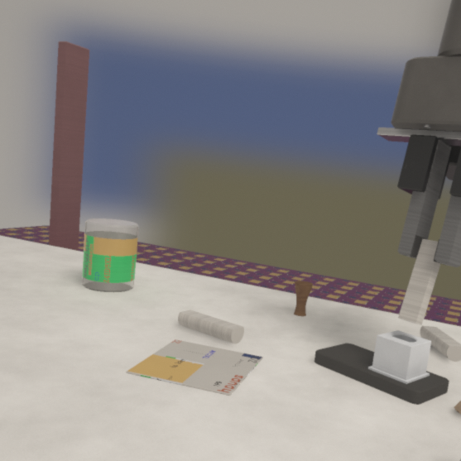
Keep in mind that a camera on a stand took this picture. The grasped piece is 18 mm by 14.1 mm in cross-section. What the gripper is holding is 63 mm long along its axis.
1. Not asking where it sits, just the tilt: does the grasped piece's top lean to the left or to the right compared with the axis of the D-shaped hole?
right
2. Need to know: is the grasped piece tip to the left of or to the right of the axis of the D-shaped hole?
right
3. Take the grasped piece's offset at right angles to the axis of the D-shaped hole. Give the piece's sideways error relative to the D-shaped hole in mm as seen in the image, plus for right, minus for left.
+2.1 mm
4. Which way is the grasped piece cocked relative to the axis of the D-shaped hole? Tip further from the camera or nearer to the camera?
nearer
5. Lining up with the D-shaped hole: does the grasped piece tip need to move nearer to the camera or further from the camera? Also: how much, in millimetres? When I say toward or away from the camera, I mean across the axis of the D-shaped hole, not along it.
Unclear from this view: somewhere between 6.0 mm nearer and 6.0 mm further. A closer look or another angle would help.
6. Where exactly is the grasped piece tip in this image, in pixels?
(409, 321)
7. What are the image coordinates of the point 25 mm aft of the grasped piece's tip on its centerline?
(419, 289)
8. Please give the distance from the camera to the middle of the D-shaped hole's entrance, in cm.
45.0 cm
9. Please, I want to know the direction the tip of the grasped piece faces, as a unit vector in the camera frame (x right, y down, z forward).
[-0.32, 0.95, -0.08]
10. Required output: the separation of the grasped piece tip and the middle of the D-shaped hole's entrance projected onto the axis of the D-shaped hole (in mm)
13.5
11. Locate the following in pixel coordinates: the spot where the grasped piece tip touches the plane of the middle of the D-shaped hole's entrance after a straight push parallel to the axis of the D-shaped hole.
(407, 338)
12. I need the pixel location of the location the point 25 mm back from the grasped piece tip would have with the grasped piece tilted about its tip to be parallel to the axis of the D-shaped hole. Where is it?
(415, 289)
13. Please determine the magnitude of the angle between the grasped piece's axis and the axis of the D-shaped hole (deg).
19
